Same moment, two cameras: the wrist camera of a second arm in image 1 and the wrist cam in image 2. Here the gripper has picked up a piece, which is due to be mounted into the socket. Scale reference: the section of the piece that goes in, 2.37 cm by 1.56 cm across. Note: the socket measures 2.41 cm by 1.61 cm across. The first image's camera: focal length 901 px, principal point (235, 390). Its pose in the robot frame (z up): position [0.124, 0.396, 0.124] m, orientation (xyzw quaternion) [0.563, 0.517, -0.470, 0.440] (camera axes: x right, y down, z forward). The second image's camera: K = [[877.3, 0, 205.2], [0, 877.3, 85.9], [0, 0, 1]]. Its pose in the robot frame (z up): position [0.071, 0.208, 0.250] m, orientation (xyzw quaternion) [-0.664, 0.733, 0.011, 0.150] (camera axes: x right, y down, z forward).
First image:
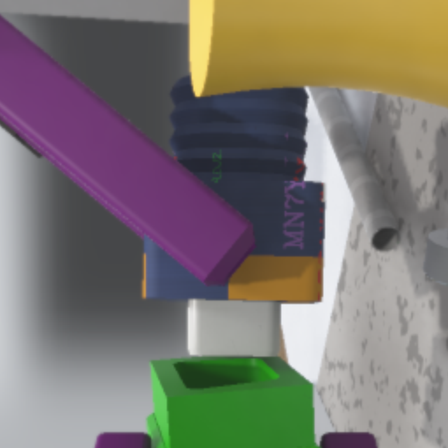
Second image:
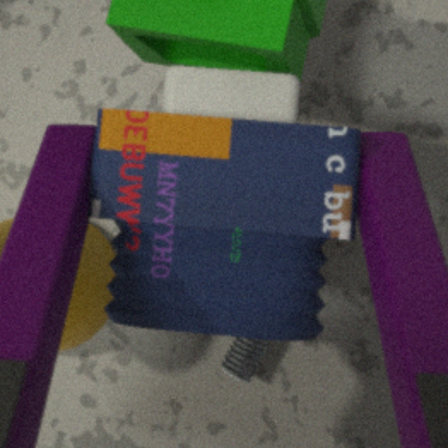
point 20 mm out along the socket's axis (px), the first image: (218, 255)
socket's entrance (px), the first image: (224, 371)
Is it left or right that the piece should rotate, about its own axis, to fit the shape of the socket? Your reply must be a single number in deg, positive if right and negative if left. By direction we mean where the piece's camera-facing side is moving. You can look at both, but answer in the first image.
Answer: 12
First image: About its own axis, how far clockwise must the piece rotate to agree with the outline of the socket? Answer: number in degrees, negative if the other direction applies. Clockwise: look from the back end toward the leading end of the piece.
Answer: -12
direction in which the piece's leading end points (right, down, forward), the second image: [0.08, -0.98, 0.15]
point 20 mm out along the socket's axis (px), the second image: (180, 164)
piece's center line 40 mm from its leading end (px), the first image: (240, 125)
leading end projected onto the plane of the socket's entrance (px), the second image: (235, 66)
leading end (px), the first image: (235, 353)
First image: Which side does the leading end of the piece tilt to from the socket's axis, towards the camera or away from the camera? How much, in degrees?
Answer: towards, 8°
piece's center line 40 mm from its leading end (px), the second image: (215, 301)
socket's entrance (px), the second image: (206, 57)
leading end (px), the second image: (233, 77)
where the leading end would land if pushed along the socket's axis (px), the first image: (236, 364)
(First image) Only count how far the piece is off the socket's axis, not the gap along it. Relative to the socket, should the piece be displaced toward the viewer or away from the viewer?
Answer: Toward the viewer
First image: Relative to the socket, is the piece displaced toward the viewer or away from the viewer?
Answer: Away from the viewer
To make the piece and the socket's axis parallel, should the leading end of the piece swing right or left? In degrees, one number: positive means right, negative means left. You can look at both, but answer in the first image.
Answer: 4
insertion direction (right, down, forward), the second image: [0.23, -0.95, 0.21]
